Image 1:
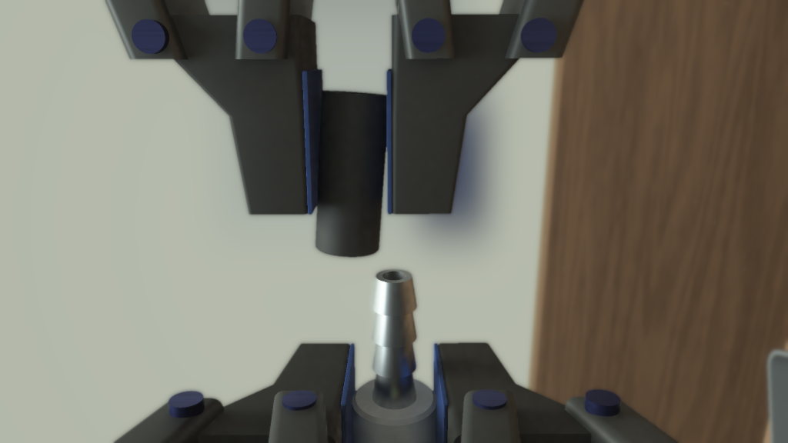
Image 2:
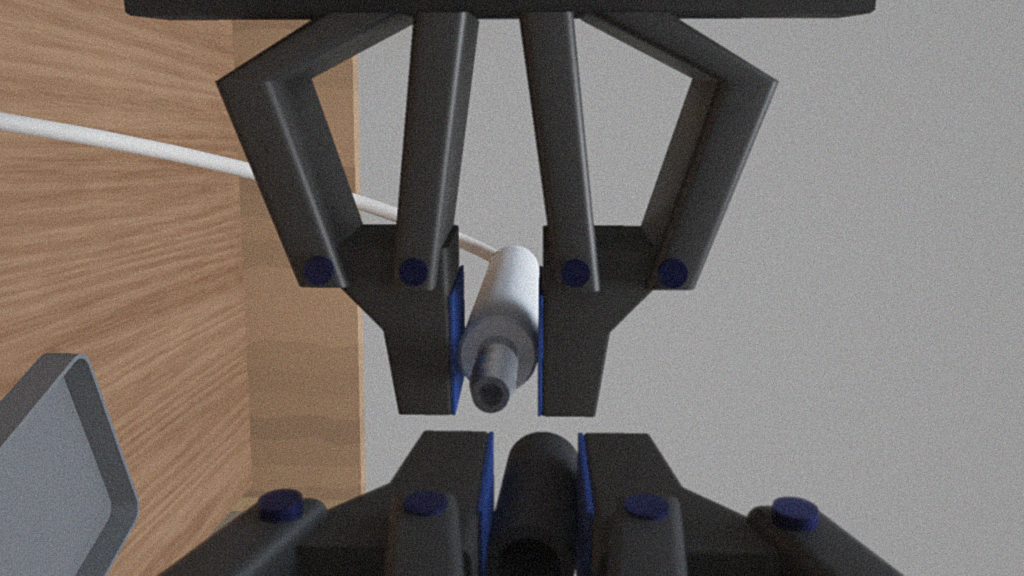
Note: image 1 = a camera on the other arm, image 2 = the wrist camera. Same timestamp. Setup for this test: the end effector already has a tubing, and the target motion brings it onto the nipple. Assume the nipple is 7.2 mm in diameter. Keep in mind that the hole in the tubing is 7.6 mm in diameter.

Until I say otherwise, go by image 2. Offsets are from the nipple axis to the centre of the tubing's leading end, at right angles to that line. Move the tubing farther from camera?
No
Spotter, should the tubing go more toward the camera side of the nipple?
Yes
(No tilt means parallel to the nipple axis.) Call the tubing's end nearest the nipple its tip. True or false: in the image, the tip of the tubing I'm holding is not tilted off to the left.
True
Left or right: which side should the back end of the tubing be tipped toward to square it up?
Right
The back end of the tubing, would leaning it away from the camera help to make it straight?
No
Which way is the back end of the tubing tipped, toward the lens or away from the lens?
Away from the lens
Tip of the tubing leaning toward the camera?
Yes
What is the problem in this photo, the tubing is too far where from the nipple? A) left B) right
B
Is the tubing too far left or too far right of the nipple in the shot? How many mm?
Right, 8 mm
